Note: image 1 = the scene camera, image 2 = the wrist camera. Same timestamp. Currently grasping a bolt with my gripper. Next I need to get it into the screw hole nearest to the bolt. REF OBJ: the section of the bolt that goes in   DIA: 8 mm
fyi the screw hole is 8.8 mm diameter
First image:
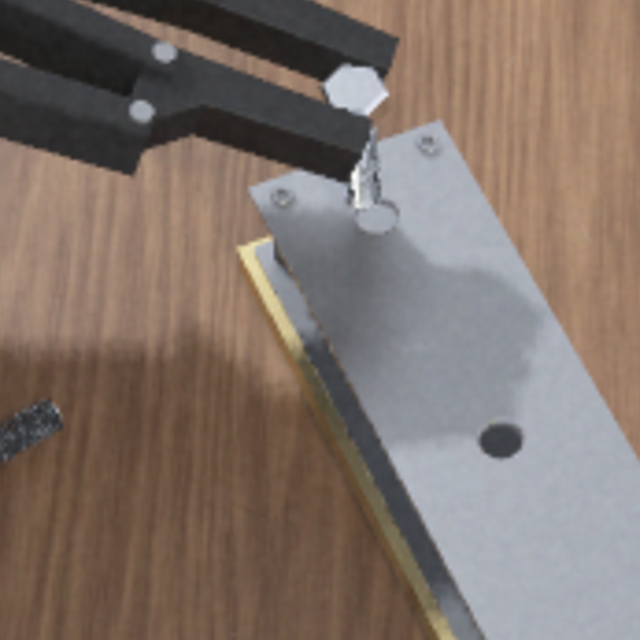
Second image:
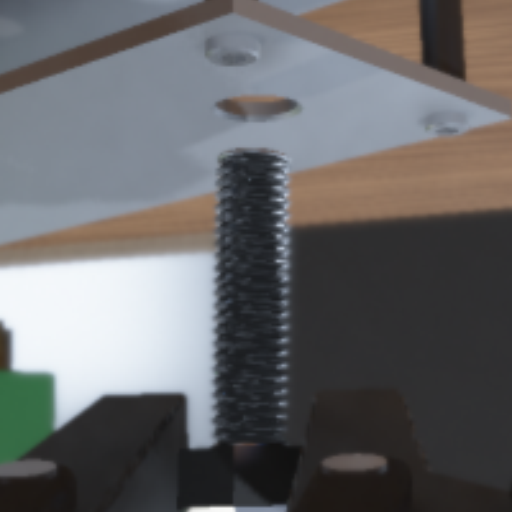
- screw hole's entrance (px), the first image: (376, 215)
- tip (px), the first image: (362, 195)
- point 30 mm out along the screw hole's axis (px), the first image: (374, 126)
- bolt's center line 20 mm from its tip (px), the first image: (358, 138)
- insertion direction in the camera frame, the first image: [-0.05, 0.62, 0.78]
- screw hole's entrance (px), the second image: (257, 108)
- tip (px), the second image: (253, 157)
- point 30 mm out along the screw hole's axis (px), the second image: (261, 388)
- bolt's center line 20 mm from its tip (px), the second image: (250, 347)
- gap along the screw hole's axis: 0.62 cm
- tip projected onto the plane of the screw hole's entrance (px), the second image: (252, 101)
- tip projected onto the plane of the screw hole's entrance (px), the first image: (363, 213)

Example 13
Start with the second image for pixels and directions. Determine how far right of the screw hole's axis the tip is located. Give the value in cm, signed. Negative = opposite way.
-0.05

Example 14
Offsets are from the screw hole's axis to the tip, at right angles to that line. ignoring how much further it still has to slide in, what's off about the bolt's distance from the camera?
it's too close

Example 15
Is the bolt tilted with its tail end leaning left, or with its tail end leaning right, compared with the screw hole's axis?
left

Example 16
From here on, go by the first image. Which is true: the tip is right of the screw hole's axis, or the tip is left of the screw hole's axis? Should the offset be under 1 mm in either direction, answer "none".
left

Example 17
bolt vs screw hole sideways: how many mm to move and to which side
2.8 mm, right
